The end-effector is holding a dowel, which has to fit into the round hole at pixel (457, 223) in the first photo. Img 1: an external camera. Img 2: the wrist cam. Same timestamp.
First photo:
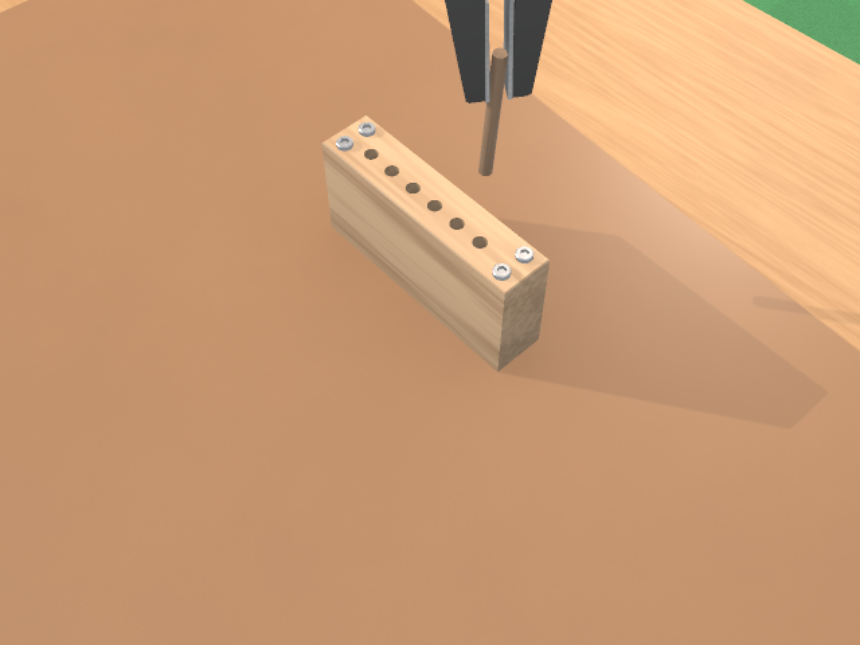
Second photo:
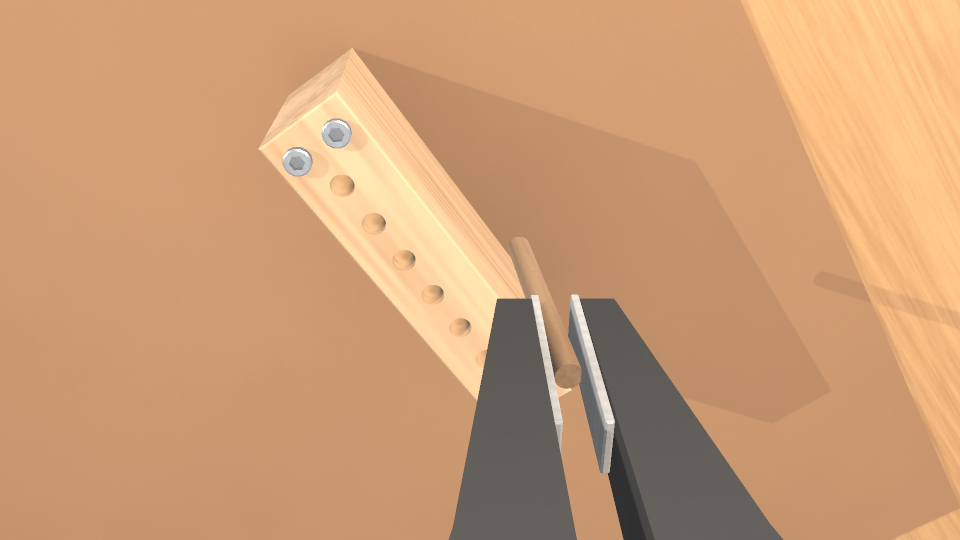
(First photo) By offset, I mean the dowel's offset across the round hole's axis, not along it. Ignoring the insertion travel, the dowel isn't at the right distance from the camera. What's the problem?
It's too far from the camera.

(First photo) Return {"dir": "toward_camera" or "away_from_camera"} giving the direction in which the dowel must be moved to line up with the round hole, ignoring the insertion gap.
{"dir": "toward_camera"}

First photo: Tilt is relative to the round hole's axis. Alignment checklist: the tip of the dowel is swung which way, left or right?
left

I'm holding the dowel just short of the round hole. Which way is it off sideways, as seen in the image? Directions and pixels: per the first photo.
Right.

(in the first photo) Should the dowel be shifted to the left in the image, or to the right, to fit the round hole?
It should be shifted to the left.

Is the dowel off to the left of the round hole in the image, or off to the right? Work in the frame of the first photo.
It's off to the right.
